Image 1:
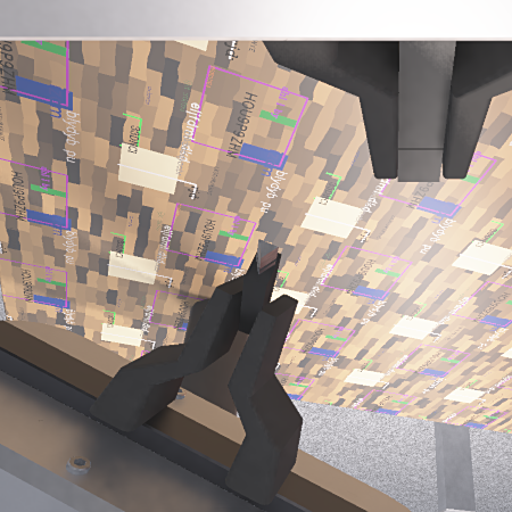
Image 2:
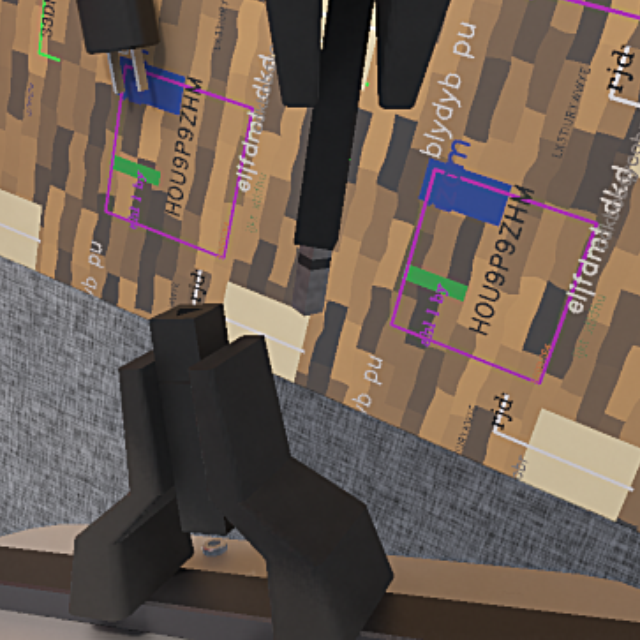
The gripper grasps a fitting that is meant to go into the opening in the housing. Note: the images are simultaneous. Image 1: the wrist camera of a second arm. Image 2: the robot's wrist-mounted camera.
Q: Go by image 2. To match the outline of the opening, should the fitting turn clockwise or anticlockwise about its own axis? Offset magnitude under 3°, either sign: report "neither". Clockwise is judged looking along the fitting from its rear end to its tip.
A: clockwise
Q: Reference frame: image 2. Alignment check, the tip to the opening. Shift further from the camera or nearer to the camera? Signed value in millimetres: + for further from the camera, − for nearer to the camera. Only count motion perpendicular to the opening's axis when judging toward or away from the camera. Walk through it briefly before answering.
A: Image 2: tip at (306, 312), opening at (186, 311)
Image 1: tip at (266, 247), opening at (417, 163)
Let g be the gap along the axis, d the offset away from image 2's camera, and s the offset to the right in image 2
s ≈ 16.9 mm
In image 2 it looks -2.6 mm out along the axis: 0.98 g + 0.21 d - 0.01 s = -2.6
In image 1 it looks 18.1 mm out along the axis: 0.62 g - 0.71 d - 0.35 s = 18.1
Solving: g = 4.0 mm, d = -30.3 mm
So: 30.3
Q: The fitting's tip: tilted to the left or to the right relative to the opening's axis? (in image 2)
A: left
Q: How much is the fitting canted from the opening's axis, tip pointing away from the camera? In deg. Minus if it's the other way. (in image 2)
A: 3
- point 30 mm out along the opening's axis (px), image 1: (413, 238)
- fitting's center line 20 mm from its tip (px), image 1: (260, 282)
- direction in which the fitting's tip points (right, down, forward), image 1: [0.25, -0.41, -0.88]
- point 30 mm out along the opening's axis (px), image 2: (158, 126)
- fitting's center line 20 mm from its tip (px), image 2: (328, 159)
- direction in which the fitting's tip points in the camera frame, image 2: [-0.14, 0.98, 0.15]
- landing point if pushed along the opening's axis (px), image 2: (310, 342)
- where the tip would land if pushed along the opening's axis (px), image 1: (262, 237)
